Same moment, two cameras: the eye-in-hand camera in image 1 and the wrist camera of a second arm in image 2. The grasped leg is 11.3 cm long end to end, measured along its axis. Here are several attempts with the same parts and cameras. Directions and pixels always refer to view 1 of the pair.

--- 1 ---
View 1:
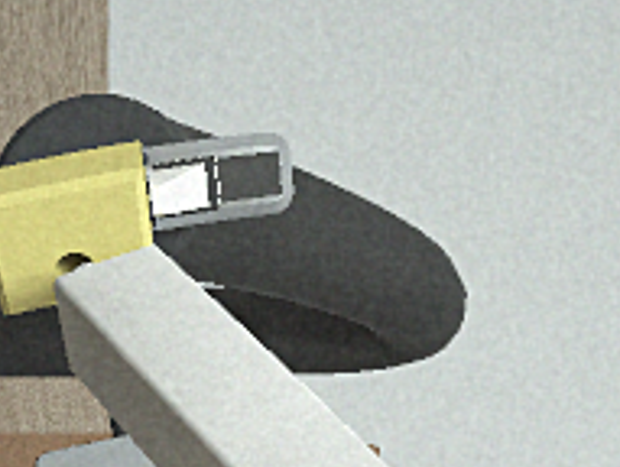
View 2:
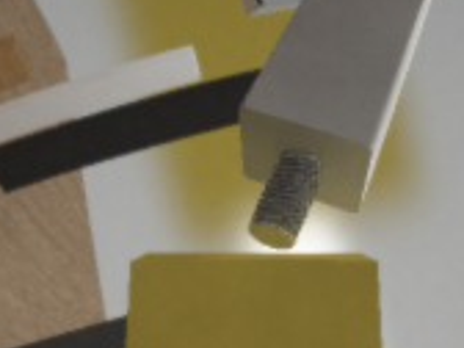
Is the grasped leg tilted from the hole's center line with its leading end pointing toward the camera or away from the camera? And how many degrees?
6° away

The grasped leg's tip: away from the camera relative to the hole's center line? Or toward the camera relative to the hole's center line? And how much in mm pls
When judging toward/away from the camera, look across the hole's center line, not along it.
0.6 mm toward
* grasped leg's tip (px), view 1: (85, 280)

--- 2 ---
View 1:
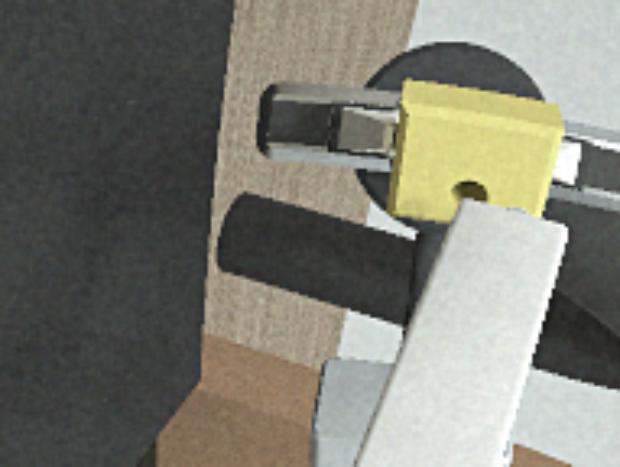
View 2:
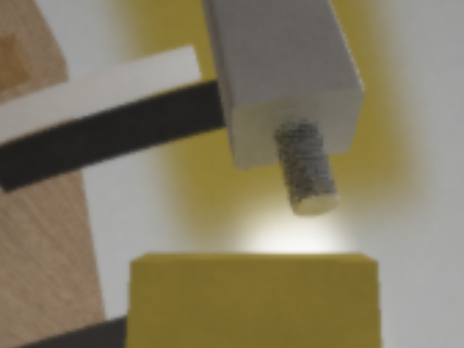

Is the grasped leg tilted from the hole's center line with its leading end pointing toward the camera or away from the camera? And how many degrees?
2° away
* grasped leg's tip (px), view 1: (516, 222)
